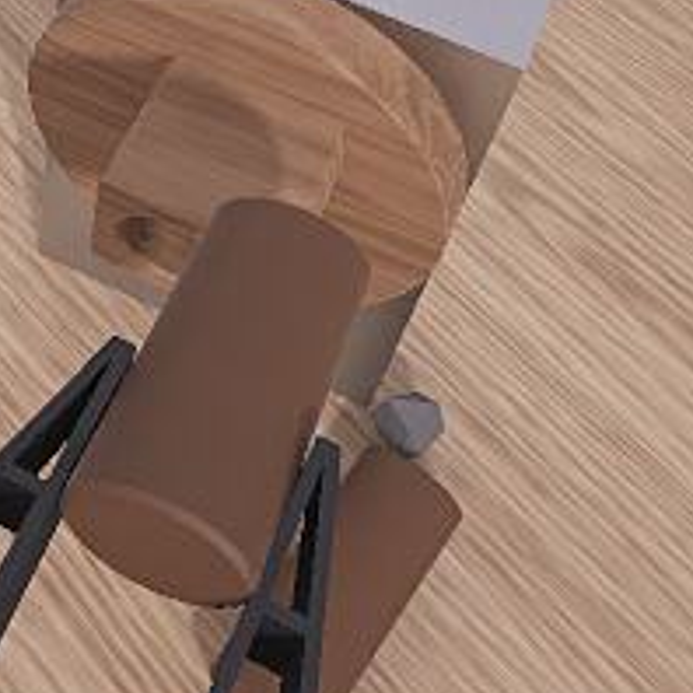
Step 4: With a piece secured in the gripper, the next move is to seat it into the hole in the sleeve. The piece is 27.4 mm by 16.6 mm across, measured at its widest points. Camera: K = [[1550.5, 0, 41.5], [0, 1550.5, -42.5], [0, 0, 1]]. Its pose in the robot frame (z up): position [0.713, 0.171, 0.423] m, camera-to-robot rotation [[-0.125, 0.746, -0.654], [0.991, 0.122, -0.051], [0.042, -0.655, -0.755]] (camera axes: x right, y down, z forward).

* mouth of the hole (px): (183, 258)
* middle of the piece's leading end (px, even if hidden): (292, 244)
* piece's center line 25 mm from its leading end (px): (250, 337)
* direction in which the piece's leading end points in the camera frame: [0.39, -0.42, 0.82]
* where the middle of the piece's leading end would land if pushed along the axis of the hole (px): (315, 193)
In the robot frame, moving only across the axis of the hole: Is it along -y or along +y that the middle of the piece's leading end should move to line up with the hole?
-y
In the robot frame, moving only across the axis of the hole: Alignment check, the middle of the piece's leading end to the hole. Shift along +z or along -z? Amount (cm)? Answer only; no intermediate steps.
-z, 3.80 cm
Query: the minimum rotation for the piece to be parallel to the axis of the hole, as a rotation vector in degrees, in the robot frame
[7, 18, -2]
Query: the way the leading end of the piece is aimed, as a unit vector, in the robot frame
[-0.90, 0.29, -0.33]
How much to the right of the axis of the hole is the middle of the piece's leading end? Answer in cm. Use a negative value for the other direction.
1.58
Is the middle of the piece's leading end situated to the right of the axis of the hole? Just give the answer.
yes
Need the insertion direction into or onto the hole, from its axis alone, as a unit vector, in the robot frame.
[-0.94, 0.34, 0.00]
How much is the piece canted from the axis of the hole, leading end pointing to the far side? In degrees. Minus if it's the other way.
19
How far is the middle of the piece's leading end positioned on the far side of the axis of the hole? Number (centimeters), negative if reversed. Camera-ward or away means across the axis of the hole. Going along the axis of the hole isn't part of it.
-3.98
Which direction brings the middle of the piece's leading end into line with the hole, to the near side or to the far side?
far side
